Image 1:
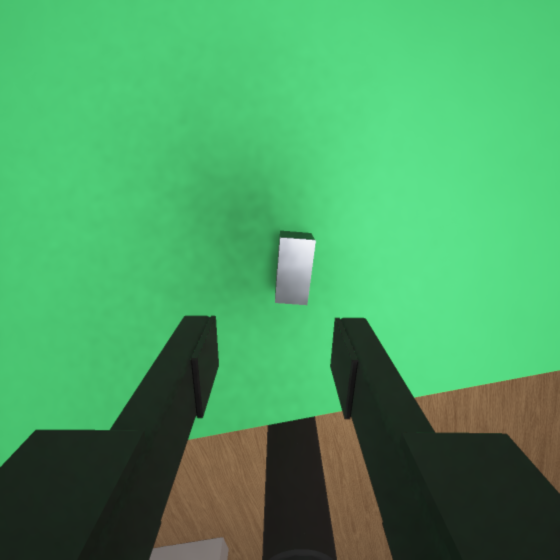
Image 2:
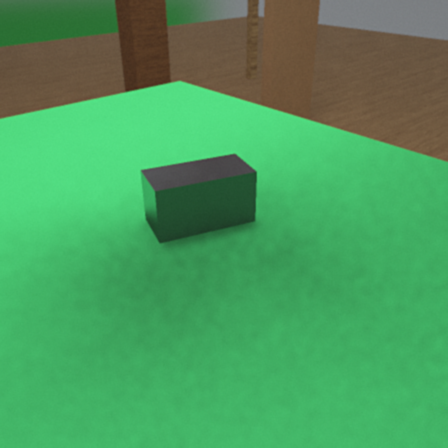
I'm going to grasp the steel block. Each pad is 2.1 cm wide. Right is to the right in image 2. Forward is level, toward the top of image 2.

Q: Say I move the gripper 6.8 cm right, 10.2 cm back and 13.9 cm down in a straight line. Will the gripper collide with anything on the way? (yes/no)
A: yes
